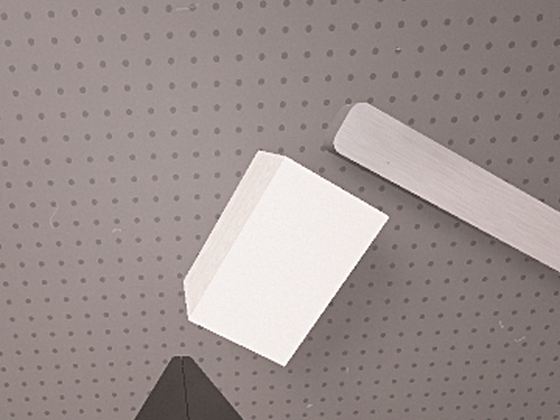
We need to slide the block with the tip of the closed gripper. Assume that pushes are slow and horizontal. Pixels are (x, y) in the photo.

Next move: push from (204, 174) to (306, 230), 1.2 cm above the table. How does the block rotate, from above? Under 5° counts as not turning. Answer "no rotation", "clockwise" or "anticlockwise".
clockwise
